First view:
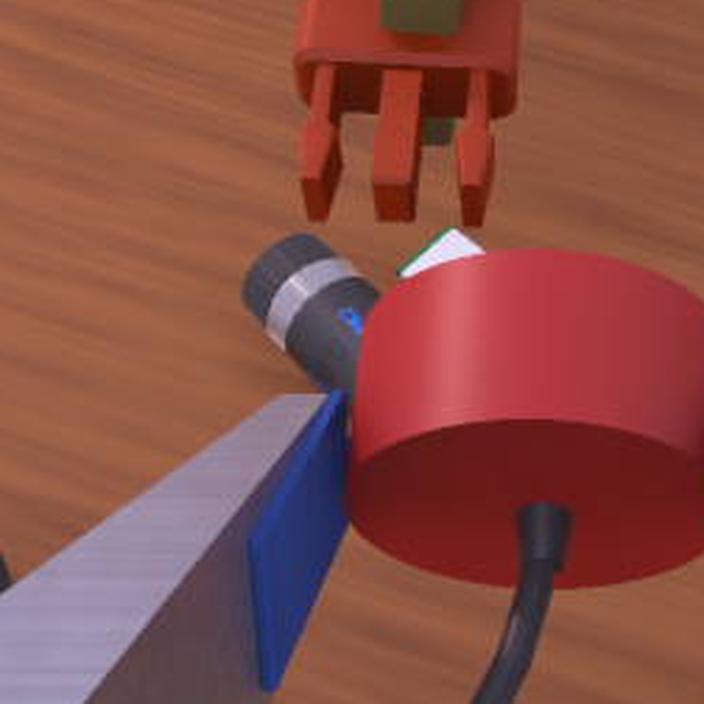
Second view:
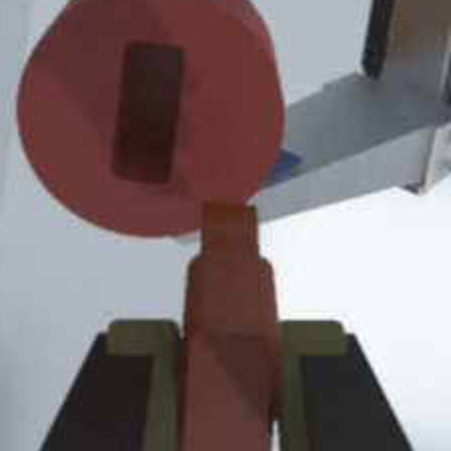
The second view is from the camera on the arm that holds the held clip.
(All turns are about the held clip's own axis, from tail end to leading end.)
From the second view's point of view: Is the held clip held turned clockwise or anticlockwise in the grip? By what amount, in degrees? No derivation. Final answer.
Clockwise, 3°
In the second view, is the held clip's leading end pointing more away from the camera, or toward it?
Away
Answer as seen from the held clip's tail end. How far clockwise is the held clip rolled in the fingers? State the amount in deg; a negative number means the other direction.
3
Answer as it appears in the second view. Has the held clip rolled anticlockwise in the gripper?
No
